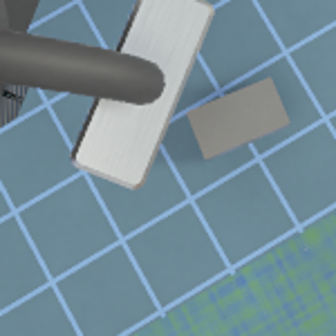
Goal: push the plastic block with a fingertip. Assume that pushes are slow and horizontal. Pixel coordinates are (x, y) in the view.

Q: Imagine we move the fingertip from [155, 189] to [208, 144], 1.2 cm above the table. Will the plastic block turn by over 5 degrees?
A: No
